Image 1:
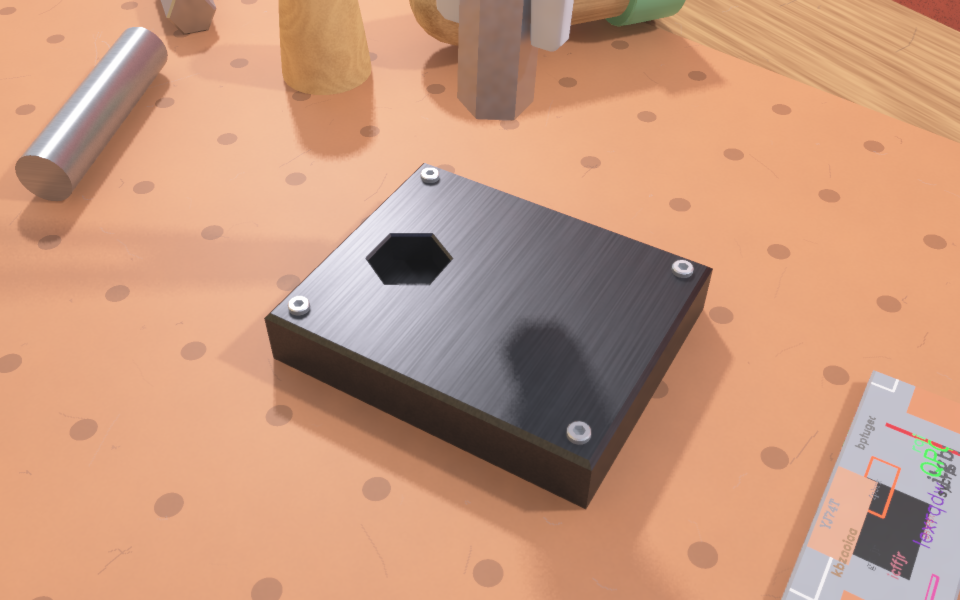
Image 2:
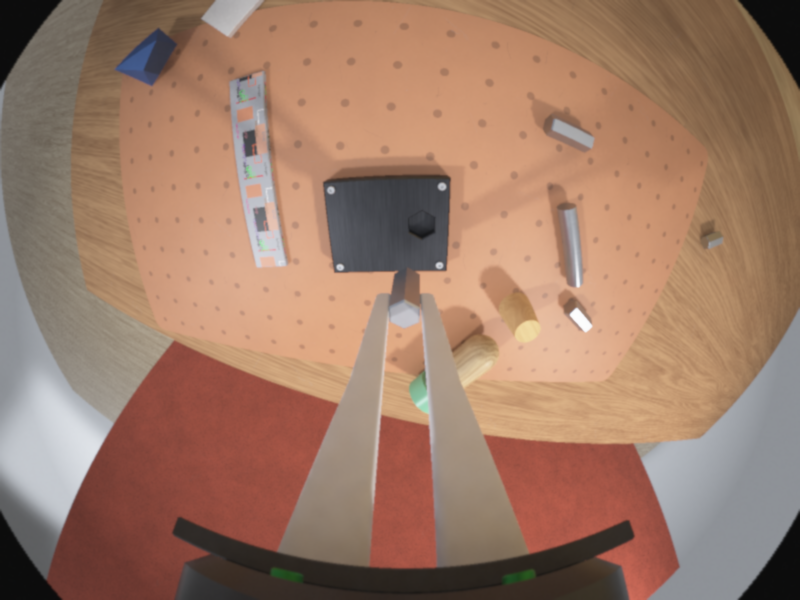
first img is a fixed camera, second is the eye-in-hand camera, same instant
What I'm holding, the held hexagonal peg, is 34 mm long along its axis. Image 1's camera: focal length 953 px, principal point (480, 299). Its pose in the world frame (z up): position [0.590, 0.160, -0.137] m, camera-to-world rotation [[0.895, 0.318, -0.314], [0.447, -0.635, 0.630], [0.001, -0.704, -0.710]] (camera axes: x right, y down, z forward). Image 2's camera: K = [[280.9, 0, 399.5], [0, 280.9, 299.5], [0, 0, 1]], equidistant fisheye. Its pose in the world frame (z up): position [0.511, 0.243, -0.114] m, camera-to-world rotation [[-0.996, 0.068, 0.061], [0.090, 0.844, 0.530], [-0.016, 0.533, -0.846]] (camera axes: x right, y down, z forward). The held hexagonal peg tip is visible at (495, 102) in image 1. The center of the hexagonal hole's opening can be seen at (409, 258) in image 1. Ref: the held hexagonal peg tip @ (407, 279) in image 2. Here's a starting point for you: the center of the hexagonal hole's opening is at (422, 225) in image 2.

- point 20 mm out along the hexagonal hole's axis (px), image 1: (404, 189)
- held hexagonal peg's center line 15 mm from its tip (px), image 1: (498, 40)
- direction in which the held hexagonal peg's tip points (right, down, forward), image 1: [-0.04, 0.69, 0.72]
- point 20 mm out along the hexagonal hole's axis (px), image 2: (424, 235)
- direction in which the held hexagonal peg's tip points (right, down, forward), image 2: [0.06, -0.53, 0.84]
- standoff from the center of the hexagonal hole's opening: 33.0 mm
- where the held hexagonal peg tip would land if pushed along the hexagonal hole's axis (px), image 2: (406, 256)
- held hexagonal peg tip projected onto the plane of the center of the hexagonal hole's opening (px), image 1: (493, 220)
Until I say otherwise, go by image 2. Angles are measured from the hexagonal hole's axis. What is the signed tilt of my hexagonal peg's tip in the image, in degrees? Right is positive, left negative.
2.4°
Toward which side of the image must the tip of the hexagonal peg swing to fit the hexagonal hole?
Left
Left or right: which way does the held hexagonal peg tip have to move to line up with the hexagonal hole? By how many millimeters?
11.7 mm right
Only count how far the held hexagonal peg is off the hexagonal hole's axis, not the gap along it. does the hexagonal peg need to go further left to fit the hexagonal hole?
no
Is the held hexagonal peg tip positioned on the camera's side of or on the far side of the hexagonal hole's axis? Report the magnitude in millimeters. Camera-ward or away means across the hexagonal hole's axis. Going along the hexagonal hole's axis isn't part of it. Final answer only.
20.4 mm to the far side
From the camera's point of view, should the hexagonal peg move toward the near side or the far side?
Toward the near side.
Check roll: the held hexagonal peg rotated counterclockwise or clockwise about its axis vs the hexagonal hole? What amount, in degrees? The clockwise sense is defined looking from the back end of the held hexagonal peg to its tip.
0.9° clockwise
